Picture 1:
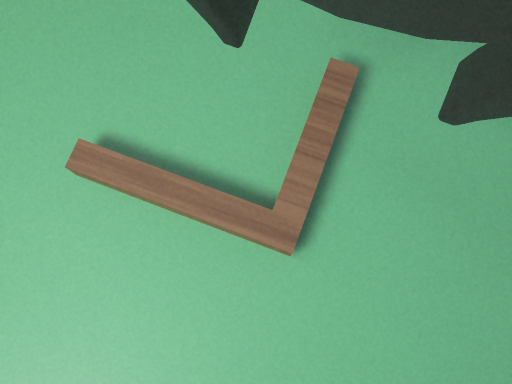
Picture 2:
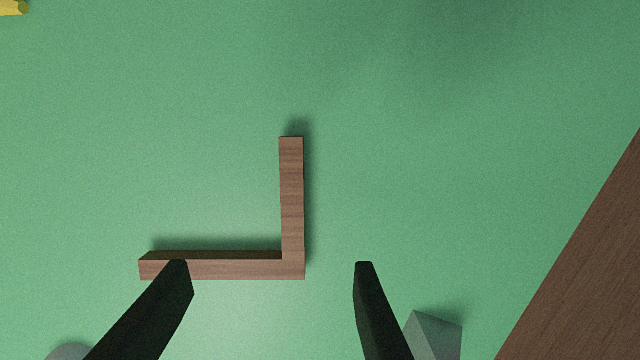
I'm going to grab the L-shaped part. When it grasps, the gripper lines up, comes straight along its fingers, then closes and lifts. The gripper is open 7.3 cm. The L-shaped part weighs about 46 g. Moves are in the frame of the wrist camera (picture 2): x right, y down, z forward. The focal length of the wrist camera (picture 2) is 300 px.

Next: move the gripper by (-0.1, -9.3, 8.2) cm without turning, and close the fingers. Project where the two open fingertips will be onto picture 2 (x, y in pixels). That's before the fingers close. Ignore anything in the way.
(238, 112) and (339, 114)

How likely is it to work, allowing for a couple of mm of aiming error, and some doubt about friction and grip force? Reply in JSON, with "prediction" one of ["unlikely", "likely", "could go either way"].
{"prediction": "unlikely"}

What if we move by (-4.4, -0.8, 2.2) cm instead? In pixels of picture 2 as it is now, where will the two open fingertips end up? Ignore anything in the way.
(124, 249) and (264, 250)

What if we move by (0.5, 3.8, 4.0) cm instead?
(229, 320) and (355, 322)

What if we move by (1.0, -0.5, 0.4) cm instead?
(215, 264) and (373, 265)

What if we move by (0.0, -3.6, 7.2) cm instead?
(235, 191) and (341, 192)

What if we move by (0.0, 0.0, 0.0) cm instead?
(191, 278) and (354, 279)

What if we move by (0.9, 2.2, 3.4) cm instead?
(233, 297) and (362, 298)
